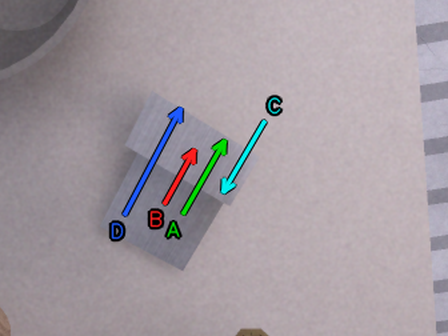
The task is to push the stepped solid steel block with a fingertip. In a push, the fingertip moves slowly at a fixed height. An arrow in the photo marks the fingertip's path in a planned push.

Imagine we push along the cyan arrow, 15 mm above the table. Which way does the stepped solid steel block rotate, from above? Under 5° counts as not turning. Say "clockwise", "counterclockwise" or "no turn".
clockwise
